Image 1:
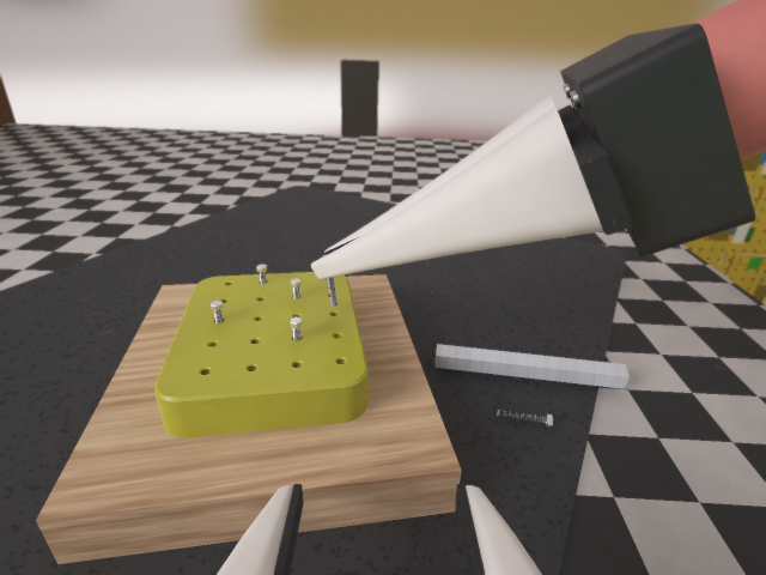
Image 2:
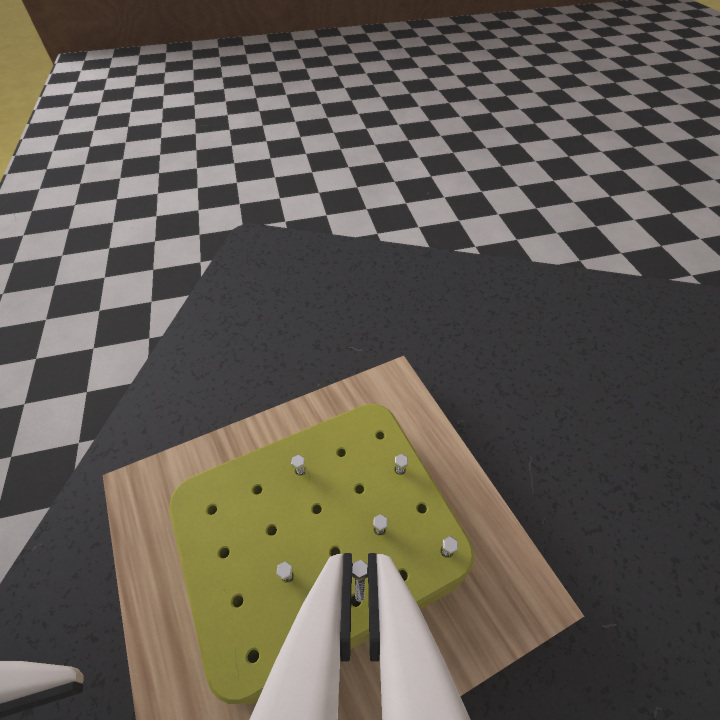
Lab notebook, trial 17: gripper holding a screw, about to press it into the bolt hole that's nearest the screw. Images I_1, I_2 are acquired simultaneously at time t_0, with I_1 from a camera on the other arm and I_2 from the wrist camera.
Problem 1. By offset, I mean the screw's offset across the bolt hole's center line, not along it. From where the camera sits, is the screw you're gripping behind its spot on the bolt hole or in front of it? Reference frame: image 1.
Behind

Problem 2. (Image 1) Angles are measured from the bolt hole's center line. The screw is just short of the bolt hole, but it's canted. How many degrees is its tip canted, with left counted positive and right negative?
-6.9°

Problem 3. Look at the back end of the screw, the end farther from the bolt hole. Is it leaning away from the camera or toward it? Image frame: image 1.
Away

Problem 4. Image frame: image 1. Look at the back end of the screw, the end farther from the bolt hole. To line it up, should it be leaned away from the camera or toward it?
Toward it
